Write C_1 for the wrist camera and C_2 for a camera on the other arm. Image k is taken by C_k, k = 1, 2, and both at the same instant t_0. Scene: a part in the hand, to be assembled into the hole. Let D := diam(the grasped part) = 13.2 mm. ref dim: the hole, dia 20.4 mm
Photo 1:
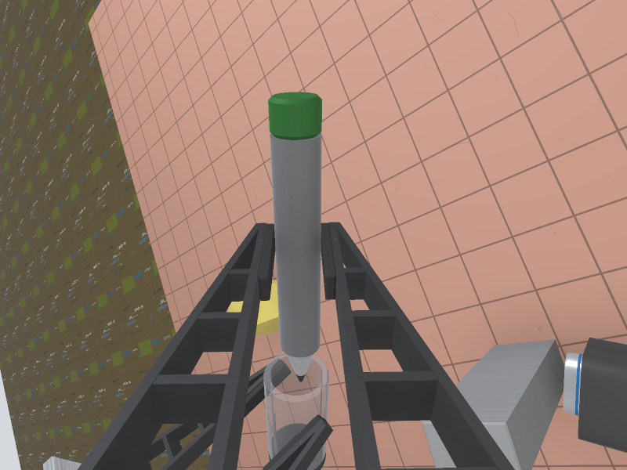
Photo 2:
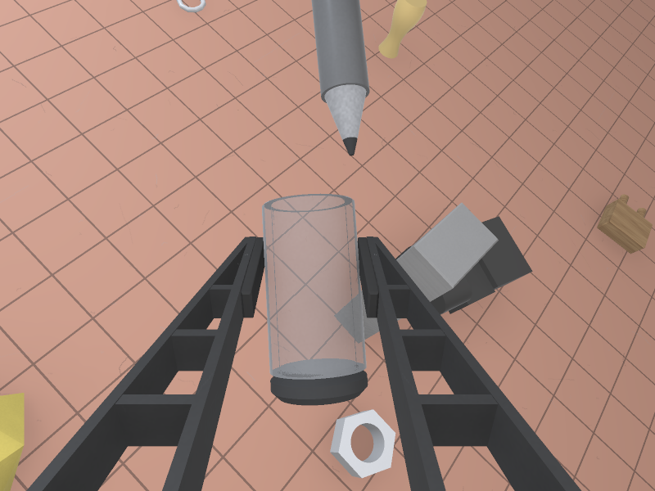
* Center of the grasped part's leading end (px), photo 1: [300, 380]
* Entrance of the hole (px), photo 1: [296, 373]
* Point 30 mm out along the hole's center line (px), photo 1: [295, 313]
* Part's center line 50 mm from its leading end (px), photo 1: [298, 255]
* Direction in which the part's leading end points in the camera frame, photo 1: [0.01, 0.89, 0.45]
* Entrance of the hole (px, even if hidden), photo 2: [308, 203]
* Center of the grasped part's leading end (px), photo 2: [351, 155]
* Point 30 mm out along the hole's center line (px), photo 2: [301, 99]
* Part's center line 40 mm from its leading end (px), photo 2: [336, 15]
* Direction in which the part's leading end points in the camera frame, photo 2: [0.09, 0.99, -0.11]
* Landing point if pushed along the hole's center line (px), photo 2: [354, 197]
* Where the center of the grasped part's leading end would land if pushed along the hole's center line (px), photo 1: [301, 402]
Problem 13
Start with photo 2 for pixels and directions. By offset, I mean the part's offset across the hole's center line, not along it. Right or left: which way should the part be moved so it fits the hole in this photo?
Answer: left
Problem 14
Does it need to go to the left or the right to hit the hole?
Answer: left
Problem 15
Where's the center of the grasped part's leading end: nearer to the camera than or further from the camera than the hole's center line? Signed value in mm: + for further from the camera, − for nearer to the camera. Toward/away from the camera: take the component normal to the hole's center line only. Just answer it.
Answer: -4.8
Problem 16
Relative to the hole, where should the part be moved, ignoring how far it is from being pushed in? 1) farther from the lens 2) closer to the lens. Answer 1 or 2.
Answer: 1
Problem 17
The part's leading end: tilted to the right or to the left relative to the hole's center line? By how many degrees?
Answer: Right, 2 deg
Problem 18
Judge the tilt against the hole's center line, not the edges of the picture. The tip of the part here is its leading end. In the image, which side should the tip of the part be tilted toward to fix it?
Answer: Left
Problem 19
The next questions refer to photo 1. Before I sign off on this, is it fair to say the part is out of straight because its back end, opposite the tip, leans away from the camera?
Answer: Yes
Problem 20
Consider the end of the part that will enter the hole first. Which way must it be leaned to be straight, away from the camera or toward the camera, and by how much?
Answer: Away from the camera, 2°
